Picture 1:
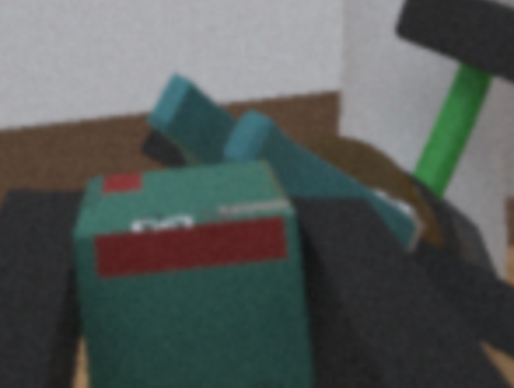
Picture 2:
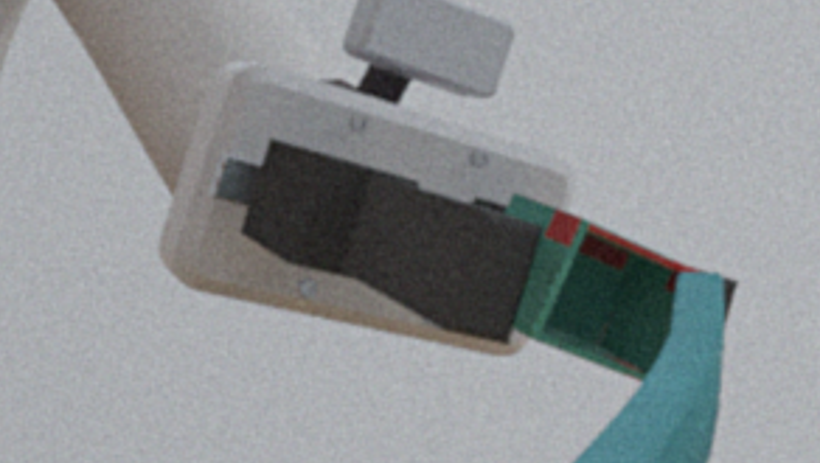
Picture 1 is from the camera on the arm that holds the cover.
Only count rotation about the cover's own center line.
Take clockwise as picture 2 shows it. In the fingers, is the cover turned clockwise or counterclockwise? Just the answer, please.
Clockwise

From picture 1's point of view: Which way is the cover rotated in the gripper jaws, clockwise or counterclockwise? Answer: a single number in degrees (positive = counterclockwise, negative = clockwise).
7

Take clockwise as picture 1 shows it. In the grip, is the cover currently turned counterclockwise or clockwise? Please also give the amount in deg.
Counterclockwise, 7 degrees
